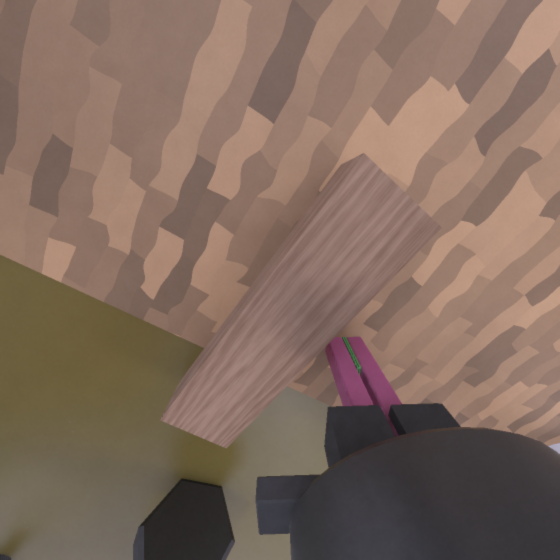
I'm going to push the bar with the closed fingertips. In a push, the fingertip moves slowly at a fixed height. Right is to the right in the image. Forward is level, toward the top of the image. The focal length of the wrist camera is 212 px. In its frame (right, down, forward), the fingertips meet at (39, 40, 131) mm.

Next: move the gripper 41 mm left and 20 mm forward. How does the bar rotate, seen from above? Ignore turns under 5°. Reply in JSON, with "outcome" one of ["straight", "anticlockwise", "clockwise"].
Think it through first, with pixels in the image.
The push goes from (342, 344) to (275, 316).
In the image, it goes mostly left.
The center of mass is at (276, 324). Projected to the push's height, it's at (276, 316).
The push's line passes through the center of mass.
Pushing left, through the center of mass, slides it with almost no turn.
Answer: {"outcome": "straight"}

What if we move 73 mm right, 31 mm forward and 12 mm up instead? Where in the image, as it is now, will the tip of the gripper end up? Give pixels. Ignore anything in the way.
(495, 307)

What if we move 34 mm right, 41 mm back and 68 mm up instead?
(470, 543)

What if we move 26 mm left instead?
(301, 345)
